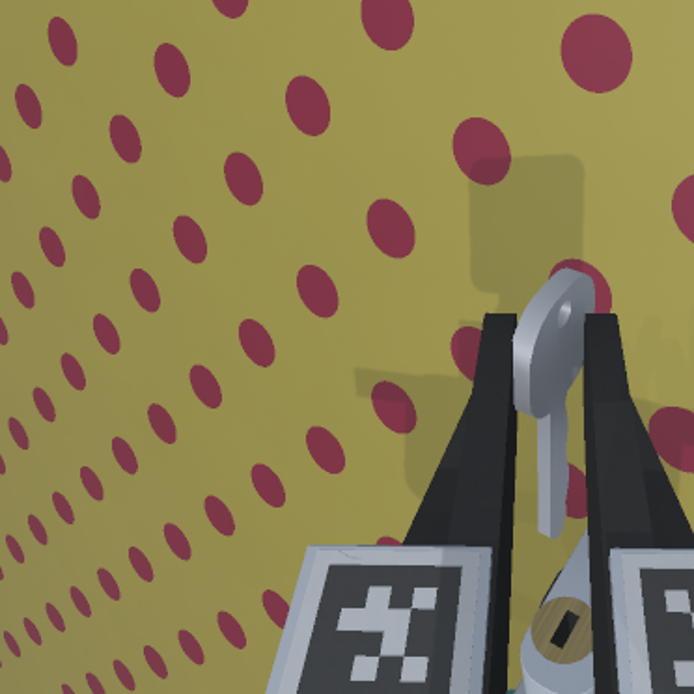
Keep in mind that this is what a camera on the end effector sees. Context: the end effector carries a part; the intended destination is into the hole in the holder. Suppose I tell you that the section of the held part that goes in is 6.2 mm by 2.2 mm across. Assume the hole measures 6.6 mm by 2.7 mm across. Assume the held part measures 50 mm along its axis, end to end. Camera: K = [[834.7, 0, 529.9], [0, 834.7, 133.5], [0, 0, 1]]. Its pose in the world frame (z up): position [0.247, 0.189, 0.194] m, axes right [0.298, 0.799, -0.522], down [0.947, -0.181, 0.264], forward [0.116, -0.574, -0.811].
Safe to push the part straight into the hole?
No. Tilt the part's back end 5° left, pivoting on its tip. Then push it straight in.
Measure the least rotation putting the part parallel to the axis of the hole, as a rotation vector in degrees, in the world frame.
[1, 2, 4]
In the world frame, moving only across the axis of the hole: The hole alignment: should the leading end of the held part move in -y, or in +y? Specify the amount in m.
0.000 m
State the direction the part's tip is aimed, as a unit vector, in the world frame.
[0.90, -0.42, -0.15]
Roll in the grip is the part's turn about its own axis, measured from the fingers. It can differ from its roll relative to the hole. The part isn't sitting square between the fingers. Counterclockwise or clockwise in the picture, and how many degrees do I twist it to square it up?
Counterclockwise, 29°
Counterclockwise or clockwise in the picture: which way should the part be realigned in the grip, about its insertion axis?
counterclockwise
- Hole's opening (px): [564, 629]
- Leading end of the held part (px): [553, 532]
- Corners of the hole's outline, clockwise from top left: [567, 609], [580, 616], [562, 649], [549, 642]
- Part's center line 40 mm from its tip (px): [554, 344]
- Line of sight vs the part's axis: 37°
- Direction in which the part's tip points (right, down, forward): [0.01, 0.89, 0.46]
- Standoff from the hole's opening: 0.026 m
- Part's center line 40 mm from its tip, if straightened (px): [531, 344]
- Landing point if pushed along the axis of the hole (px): [564, 629]
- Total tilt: 5°
